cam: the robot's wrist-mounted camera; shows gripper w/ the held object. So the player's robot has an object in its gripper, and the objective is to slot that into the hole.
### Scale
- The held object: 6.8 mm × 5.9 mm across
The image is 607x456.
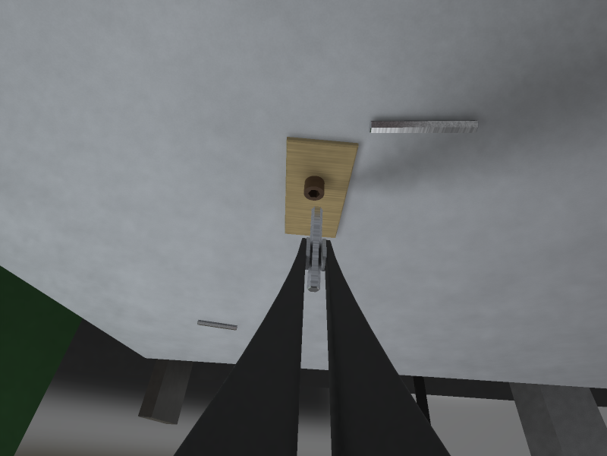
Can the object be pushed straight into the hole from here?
No. Move the object 2.5 mm left and 3.9 mm toward the camera. Then slide it straight in.

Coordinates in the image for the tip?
(317, 209)

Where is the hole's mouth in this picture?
(313, 193)

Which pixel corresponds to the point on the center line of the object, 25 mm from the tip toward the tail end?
(315, 242)

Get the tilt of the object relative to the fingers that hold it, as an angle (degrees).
23

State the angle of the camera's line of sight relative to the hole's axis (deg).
47

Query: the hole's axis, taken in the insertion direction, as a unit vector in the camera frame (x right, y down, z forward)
[0.06, -0.80, 0.60]

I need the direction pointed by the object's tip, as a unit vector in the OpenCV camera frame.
[0.06, -0.80, 0.60]

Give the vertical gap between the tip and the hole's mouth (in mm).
9.0

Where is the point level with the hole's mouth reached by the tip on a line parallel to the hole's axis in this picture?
(317, 198)
